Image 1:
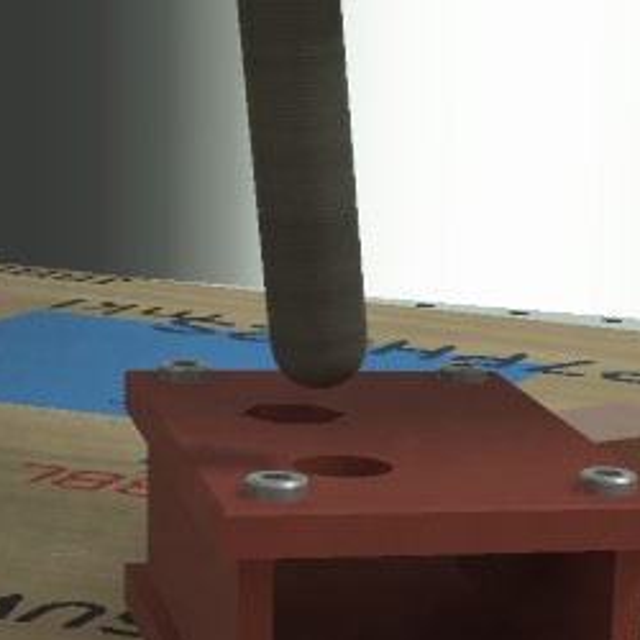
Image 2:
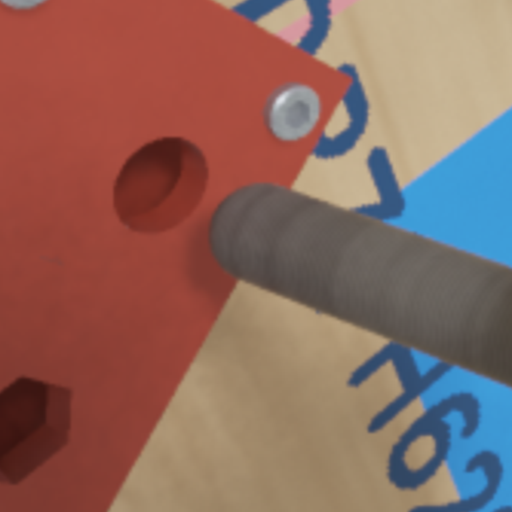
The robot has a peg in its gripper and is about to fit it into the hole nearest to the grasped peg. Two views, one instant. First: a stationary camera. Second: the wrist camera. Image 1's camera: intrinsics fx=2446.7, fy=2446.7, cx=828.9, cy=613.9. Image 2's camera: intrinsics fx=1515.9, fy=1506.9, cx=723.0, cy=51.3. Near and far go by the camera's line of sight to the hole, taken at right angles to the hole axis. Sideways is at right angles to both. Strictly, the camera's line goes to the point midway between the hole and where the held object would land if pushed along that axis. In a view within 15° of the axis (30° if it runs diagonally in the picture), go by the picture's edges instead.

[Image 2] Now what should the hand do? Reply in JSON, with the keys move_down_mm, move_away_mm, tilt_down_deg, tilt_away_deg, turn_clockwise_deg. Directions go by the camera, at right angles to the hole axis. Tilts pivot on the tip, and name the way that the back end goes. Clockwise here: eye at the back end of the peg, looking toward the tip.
{"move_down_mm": 0.4, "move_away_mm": -1.9, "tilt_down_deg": 8, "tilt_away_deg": -6, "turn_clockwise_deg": 0}
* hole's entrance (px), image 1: (342, 466)
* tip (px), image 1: (323, 386)
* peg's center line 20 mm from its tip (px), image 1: (303, 167)
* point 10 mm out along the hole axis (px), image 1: (345, 357)
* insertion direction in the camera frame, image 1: [-0.08, 0.96, 0.27]
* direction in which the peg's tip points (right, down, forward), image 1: [0.00, 0.91, 0.42]
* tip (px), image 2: (226, 219)
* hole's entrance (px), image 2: (161, 185)
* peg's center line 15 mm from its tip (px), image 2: (356, 268)
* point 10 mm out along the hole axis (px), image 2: (225, 225)
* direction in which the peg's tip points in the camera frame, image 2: [-0.86, -0.22, 0.46]
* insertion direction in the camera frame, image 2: [-0.75, -0.28, 0.60]
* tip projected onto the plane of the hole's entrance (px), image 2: (179, 190)
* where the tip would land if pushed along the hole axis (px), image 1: (321, 466)
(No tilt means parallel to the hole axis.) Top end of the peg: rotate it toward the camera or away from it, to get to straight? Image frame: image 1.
Away
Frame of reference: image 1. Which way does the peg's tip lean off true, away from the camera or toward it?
Away
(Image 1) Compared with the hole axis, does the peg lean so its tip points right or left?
right
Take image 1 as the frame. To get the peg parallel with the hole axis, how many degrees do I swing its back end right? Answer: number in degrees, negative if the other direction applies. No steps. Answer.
6
